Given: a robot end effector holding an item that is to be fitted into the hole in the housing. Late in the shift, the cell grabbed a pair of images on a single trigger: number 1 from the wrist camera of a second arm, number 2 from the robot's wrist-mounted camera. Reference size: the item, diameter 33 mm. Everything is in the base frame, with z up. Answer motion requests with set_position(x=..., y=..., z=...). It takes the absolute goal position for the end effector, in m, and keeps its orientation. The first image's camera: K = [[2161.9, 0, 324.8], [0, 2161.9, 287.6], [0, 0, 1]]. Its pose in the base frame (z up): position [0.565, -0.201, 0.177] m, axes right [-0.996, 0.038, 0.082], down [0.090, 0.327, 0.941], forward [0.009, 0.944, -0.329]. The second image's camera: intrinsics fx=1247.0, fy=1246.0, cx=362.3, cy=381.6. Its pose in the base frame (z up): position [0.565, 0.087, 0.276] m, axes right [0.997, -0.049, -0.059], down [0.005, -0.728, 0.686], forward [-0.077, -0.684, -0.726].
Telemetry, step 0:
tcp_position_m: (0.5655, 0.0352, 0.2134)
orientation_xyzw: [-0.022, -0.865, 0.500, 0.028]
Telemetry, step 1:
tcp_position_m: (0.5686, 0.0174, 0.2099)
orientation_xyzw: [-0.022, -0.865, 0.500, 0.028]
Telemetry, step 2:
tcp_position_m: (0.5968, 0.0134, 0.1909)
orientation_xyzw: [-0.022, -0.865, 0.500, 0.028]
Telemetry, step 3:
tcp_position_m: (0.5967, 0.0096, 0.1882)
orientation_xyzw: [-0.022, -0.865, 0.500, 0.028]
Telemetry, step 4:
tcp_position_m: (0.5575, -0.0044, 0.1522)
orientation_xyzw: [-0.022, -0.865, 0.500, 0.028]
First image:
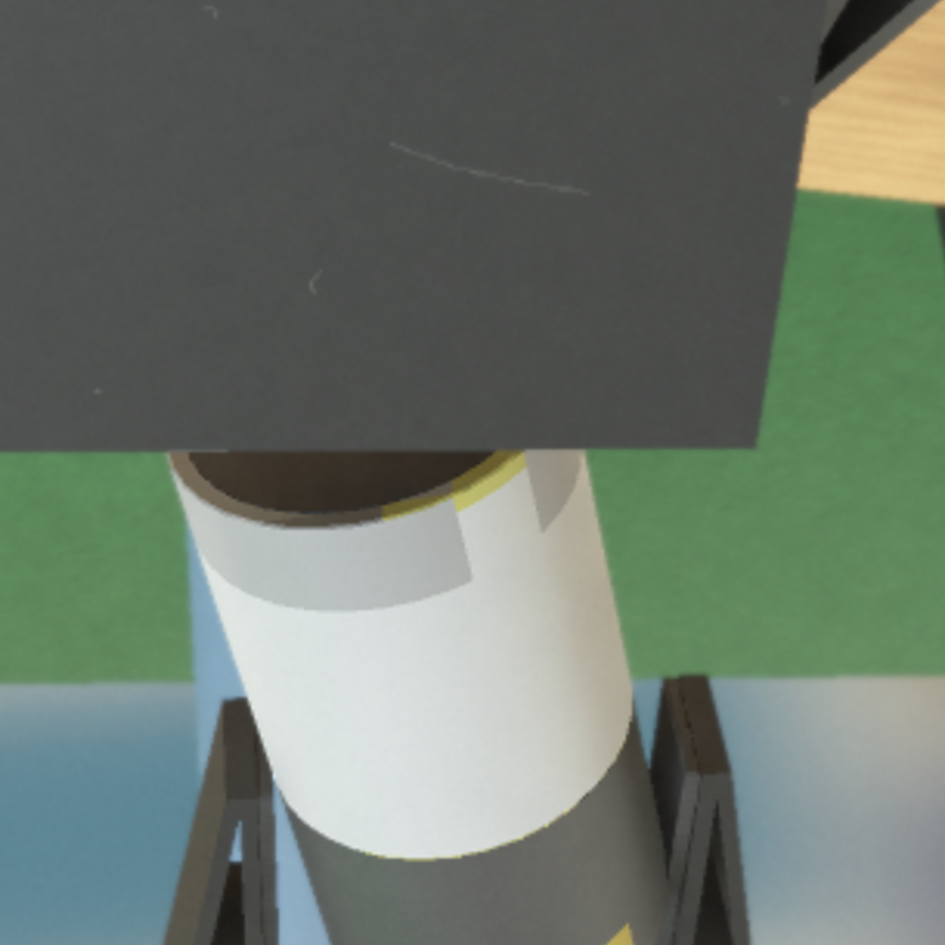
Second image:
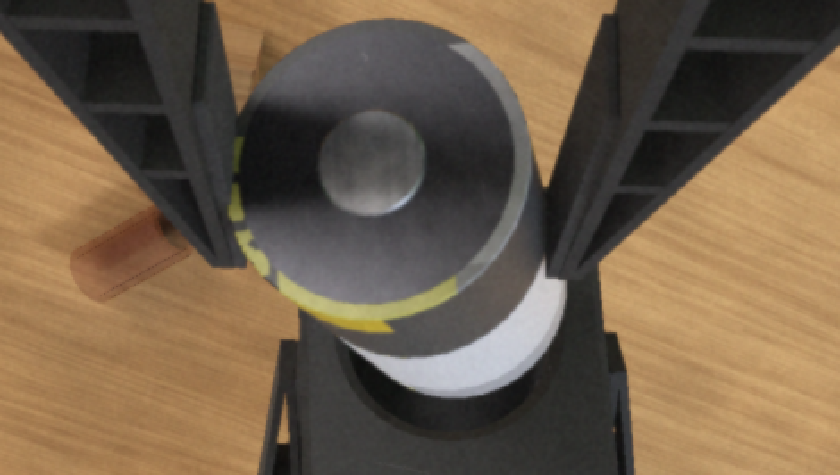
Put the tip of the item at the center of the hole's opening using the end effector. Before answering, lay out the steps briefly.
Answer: Now at (0.5575, -0.0044, 0.1522)
Move by (-0.0012, -0.0168, -0.0104)
x: 0.5575 - 0.0012 = 0.5563
y: -0.0044 - 0.0168 = -0.0212
z: 0.1522 - 0.0104 = 0.1418
Answer: set_position(x=0.5563, y=-0.0212, z=0.1418)

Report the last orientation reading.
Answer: [-0.022, -0.865, 0.500, 0.028]
